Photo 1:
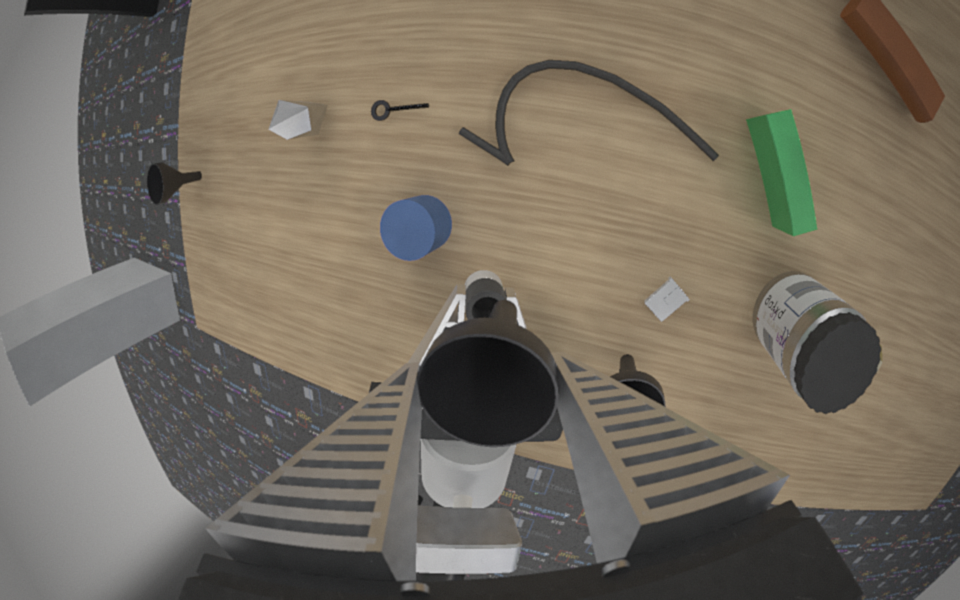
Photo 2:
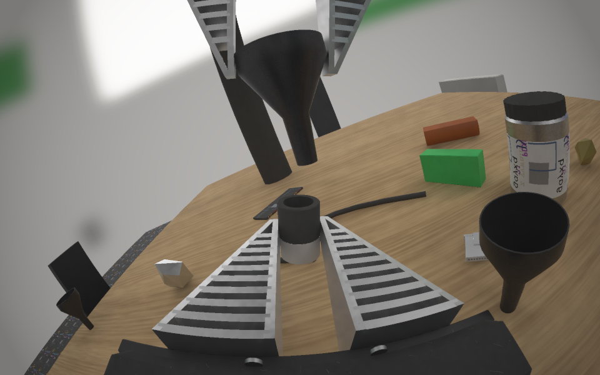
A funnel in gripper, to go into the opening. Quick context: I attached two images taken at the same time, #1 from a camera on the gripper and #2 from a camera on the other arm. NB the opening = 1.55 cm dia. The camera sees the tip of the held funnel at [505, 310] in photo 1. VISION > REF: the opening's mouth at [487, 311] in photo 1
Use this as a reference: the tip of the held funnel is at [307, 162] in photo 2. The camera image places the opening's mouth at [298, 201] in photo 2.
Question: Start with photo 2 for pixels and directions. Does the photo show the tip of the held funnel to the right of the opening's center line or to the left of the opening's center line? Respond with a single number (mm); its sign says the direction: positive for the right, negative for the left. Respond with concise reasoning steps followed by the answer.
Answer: Tip at [307, 162], opening at [298, 201]
Gap along the axis ≈ 18.0 mm
Pushed straight in, it lands at [308, 195]
Its miss has a component of 10.1 px to the right
Scale that way ≈ 1.93 px/mm
Offset = 10.1 / 1.93 = 5.2 mm
So: 5.2

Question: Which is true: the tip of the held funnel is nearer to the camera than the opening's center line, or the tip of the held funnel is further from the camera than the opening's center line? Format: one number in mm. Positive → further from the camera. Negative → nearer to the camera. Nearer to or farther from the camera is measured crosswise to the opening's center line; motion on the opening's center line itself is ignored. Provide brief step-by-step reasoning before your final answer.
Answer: Photo 2: tip at [307, 162], opening at [298, 201]
Photo 1: tip at [505, 310], opening at [487, 311]
Let g be the gap along the axis, d the offset away from photo 2's camera, and s the offset to the right in photo 2
s ≈ 5.2 mm
In photo 2 it looks 20.0 mm out along the axis: 0.93 g + 0.36 d - 0.01 s = 20.0
In photo 1 it looks 1.2 mm out along the axis: 0.43 g - 0.86 d + 0.28 s = 1.2
Solving: g = 18.0 mm, d = 9.3 mm
So: 9.3

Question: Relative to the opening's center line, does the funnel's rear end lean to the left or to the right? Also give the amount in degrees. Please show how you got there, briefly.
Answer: Tip at [307, 162]
50 mm back along its center line: [283, 67]
If it were straight, that would be at [304, 64]
The difference has a component of 20.6 px to the left
At about 2.04 px/mm, that's 20.6 / 2.04 = 10.1 mm
Its rear end leans asin(10.1 / 50) = 12° that way, so its tip points to the right
So: 12 degrees left

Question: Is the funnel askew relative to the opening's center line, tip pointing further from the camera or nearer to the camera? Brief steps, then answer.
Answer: If it were straight, the funnel would be seen about 78° from end-on
It's seen about 76° from end-on
Its rear end leans 78 - 76 = 2° nearer to the camera, so its tip points further from the camera
So: further
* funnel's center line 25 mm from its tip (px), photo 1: [499, 338]
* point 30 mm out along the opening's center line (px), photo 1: [492, 340]
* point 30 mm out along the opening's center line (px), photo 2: [296, 141]
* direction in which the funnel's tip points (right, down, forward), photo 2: [0.24, 0.91, 0.34]
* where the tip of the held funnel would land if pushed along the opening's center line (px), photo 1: [500, 295]

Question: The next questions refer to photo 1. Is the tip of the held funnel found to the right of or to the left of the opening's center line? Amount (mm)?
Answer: 8.2 mm right

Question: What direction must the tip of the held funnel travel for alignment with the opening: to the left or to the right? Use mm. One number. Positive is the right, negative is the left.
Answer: -8.2
